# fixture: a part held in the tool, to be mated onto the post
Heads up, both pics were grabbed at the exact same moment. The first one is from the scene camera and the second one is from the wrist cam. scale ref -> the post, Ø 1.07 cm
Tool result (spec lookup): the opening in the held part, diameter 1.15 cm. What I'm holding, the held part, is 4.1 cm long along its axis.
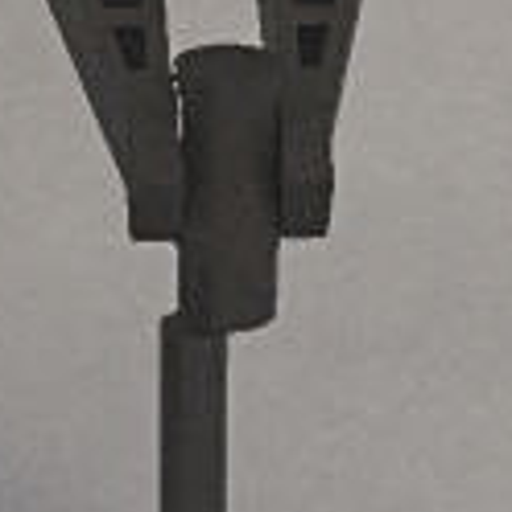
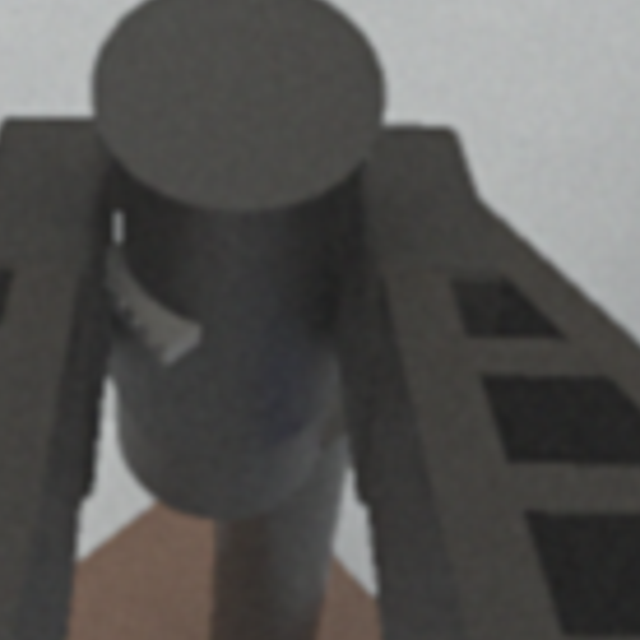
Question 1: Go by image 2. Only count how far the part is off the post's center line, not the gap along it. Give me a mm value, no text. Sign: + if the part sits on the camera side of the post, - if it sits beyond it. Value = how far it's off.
3.7

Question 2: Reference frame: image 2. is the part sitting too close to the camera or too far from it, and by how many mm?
too close to the camera, 3.7 mm

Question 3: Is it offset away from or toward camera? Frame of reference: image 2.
Toward

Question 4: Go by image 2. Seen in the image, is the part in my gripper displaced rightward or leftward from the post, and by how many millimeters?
Leftward, 5.2 mm

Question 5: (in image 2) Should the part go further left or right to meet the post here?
right

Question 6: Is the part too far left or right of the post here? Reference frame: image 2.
left
